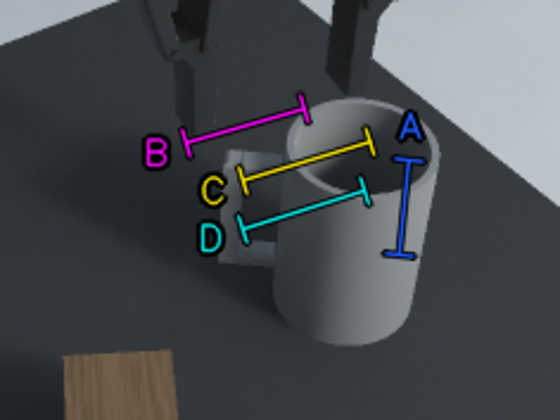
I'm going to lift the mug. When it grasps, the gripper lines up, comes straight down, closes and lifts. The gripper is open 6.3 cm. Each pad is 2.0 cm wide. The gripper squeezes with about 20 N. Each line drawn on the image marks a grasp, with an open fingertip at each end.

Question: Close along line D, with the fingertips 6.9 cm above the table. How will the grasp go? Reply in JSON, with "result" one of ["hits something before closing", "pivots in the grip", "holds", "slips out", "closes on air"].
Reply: {"result": "holds"}
